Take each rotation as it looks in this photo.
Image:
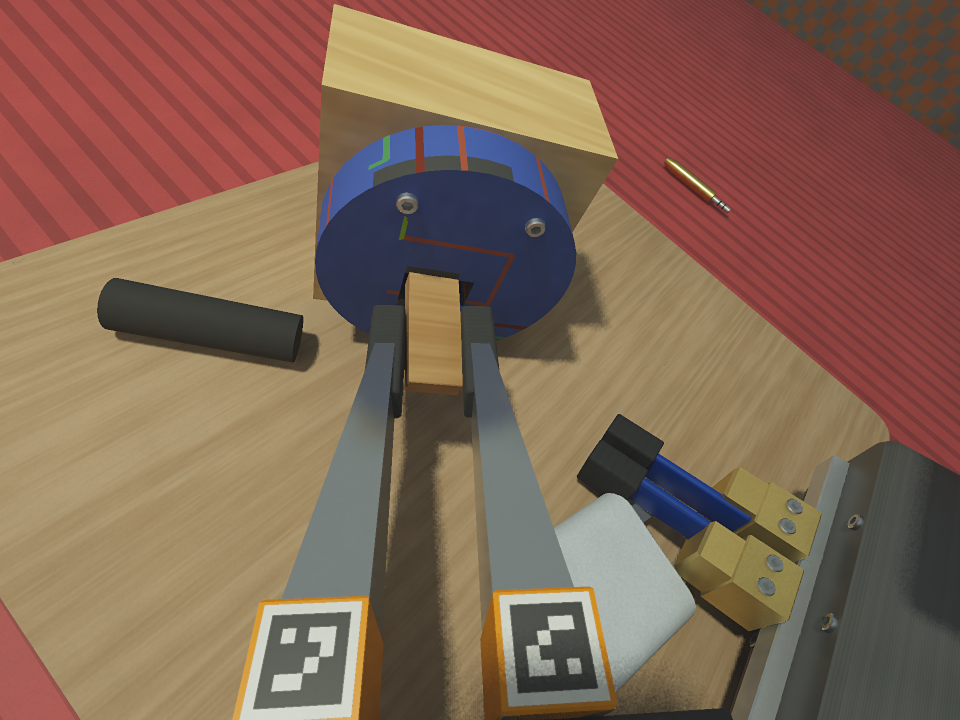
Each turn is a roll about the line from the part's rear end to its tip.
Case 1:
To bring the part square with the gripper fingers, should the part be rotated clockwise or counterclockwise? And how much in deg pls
14 degrees counterclockwise
